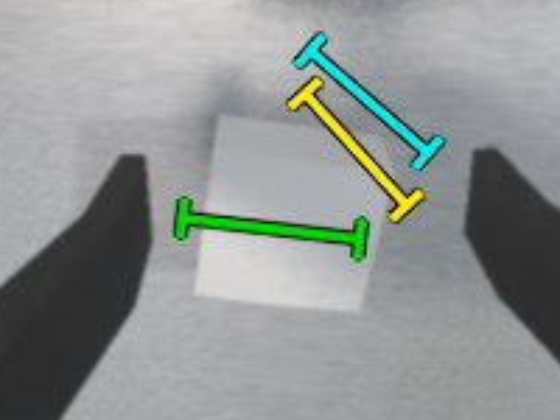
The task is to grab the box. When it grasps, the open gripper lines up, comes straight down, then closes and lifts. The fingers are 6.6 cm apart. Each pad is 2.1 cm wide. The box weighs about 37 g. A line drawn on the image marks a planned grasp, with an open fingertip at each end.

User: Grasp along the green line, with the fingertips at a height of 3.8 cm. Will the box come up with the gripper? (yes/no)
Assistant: no
